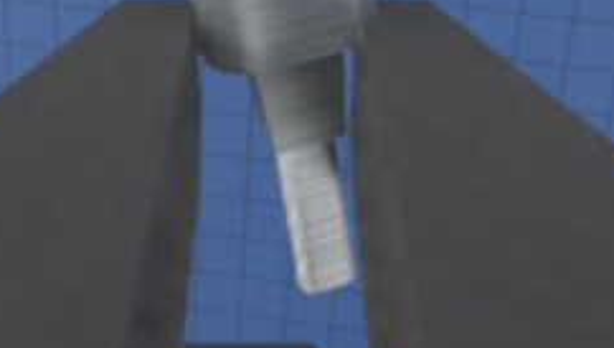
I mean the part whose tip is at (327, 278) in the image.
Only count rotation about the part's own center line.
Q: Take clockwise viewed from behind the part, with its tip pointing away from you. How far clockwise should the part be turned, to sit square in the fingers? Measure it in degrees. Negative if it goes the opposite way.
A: 17

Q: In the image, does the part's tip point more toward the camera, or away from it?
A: Away

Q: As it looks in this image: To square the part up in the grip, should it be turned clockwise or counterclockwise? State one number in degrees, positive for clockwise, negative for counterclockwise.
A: 17

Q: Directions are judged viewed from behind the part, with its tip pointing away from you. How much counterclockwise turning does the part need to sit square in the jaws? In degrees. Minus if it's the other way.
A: -17

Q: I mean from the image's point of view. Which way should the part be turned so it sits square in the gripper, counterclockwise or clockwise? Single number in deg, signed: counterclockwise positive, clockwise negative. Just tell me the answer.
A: -17
